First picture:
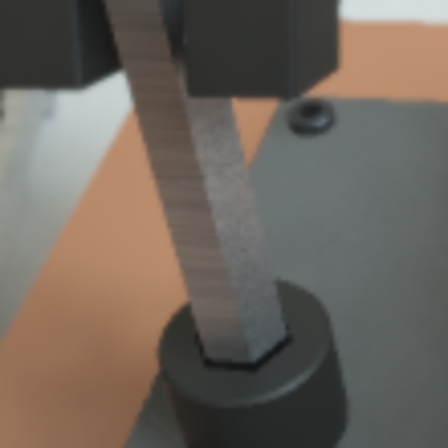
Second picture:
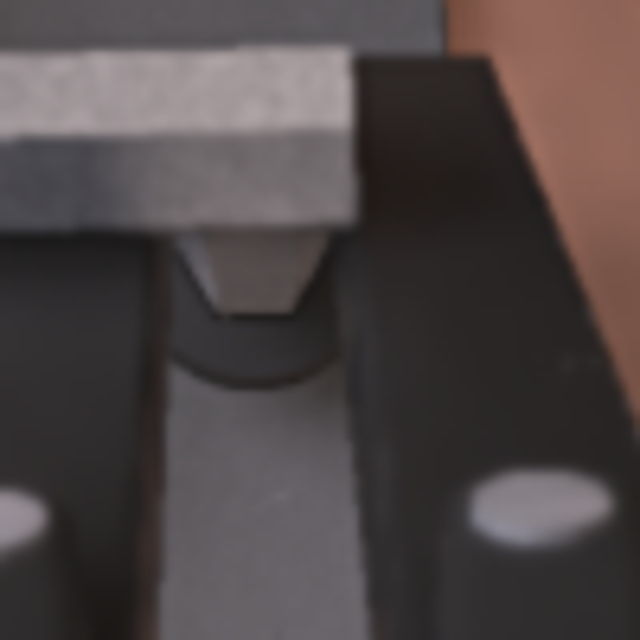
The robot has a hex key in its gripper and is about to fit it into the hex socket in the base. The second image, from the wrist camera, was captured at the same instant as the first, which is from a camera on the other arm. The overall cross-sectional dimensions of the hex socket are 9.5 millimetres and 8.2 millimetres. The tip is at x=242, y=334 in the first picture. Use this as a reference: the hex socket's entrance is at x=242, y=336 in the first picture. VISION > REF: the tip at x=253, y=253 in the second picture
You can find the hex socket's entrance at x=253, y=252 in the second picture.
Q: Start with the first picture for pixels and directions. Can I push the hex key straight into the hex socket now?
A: Yes. It's lined up and straight, so guide it straight in.
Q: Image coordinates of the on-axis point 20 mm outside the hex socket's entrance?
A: x=197, y=166
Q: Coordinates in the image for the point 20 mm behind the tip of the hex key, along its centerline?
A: x=197, y=164
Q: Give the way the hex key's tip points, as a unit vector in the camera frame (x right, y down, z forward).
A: [0.11, 0.78, 0.62]
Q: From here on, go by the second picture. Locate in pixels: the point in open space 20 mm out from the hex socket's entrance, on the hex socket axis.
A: x=253, y=222
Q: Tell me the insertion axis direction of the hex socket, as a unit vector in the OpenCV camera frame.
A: [-0.09, 0.06, 0.99]
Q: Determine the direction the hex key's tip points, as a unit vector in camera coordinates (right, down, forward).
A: [-0.09, 0.06, 0.99]
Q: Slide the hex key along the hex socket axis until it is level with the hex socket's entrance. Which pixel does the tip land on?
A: x=253, y=254
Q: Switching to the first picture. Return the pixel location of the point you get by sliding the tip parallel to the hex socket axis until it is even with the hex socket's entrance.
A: x=243, y=336
